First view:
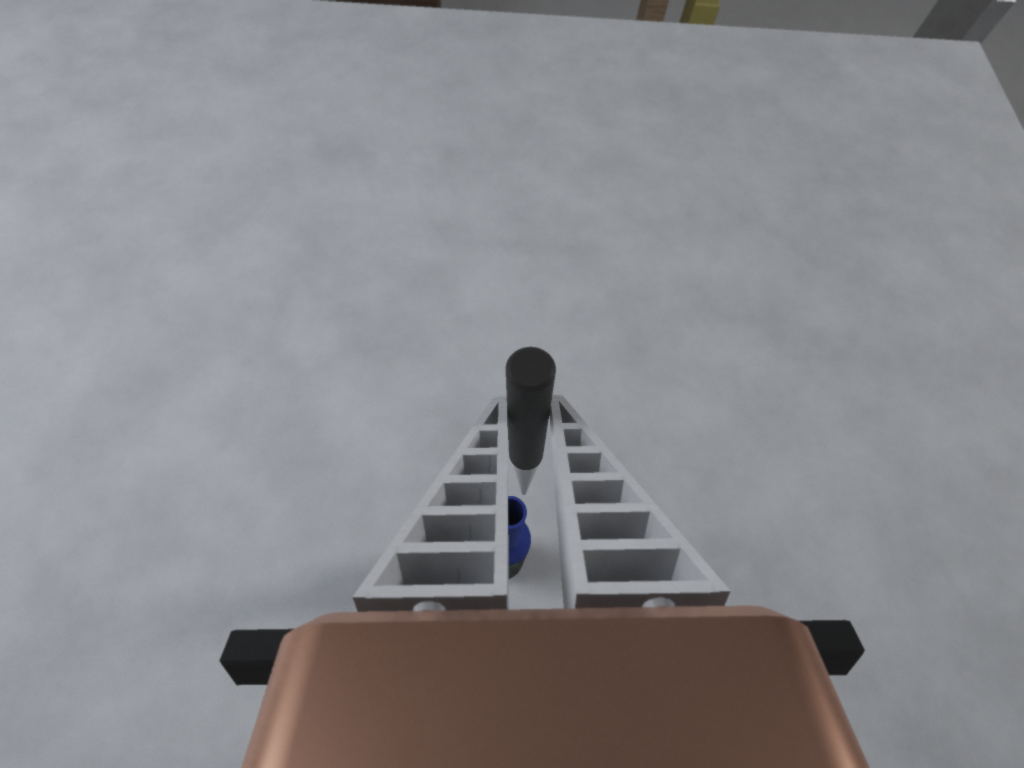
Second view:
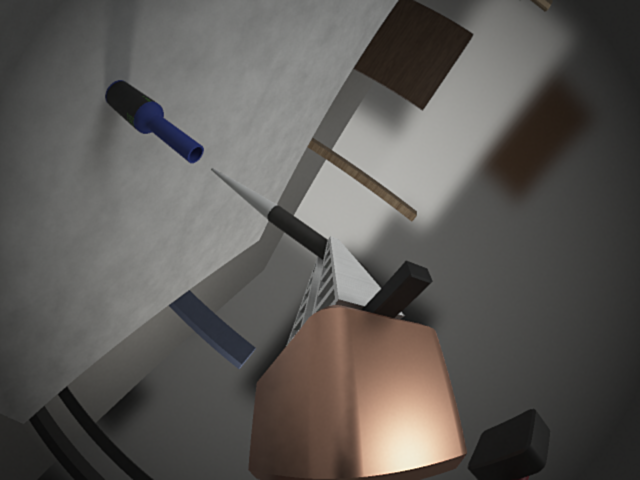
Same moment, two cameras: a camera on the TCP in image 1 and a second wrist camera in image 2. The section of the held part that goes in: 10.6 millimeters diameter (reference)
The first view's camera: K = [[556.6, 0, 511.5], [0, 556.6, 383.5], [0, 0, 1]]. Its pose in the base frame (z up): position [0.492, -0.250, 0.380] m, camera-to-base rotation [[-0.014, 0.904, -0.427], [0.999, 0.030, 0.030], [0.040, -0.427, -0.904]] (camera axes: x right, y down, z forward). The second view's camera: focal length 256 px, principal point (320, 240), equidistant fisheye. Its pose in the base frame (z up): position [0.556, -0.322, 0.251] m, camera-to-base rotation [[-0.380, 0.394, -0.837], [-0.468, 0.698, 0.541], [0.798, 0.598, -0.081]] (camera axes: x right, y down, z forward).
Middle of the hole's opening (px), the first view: (510, 512)
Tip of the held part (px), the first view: (523, 492)
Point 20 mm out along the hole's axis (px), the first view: (512, 501)
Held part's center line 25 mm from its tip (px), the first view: (524, 477)
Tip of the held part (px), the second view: (212, 169)
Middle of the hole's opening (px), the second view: (195, 154)
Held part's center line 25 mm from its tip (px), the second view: (237, 187)
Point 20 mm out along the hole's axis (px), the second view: (214, 168)
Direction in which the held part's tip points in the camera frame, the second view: [-0.81, -0.57, 0.12]
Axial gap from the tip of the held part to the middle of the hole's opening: 13.7 mm
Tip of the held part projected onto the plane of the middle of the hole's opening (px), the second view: (199, 159)
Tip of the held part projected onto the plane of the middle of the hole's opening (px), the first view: (521, 500)

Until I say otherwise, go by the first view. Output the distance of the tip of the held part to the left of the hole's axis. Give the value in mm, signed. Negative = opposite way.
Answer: -5.0

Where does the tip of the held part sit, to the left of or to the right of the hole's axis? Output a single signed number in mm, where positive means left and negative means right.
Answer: -5.0

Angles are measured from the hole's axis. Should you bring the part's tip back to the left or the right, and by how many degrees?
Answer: The left, 3°

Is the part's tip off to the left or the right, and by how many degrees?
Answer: The right, 3°

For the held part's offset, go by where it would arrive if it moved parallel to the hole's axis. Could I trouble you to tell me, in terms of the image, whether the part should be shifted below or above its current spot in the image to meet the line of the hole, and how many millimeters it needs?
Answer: Below, 5.1 mm

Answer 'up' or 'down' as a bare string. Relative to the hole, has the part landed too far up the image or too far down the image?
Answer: up

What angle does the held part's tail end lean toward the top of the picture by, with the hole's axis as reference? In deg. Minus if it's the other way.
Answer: -1
